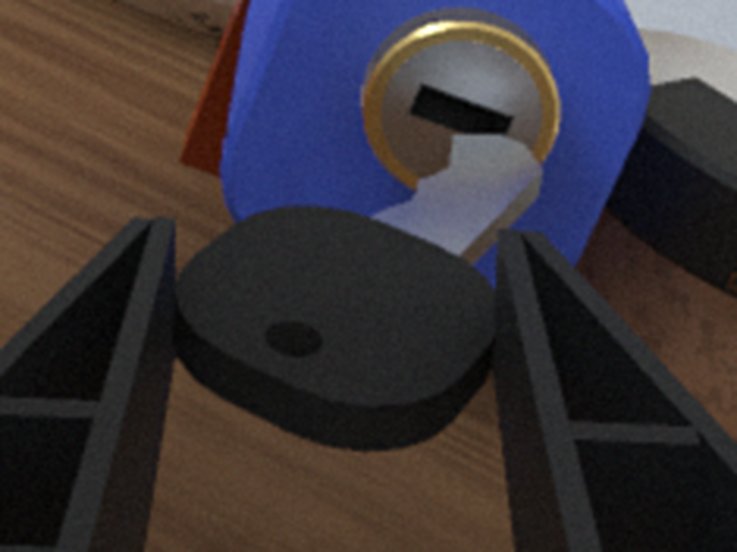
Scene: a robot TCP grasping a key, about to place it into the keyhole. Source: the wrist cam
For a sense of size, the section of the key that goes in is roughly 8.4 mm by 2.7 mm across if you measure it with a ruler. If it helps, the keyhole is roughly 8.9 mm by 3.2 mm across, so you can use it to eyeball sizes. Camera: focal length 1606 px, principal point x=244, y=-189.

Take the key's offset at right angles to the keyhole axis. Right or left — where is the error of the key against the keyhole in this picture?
Right
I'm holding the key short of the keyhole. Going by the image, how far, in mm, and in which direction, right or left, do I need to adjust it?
4 mm, left
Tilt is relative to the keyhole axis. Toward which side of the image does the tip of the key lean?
Right
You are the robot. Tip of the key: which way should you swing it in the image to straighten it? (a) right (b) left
b
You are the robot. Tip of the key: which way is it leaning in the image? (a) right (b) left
a
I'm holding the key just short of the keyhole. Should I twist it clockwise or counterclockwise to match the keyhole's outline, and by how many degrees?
Clockwise, 13 degrees.
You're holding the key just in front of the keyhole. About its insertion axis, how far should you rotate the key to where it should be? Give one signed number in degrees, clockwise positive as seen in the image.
+13°
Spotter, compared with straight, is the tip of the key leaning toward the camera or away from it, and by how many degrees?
Away from the camera, 6°
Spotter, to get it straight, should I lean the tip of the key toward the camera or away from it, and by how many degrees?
Toward the camera, 6°
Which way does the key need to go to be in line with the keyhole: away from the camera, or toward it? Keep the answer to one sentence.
It needs to go toward the camera.
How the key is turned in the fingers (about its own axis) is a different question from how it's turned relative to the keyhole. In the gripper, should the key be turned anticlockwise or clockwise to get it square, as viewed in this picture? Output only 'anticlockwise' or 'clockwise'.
anticlockwise
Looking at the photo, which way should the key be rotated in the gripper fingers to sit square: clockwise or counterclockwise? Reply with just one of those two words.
counterclockwise
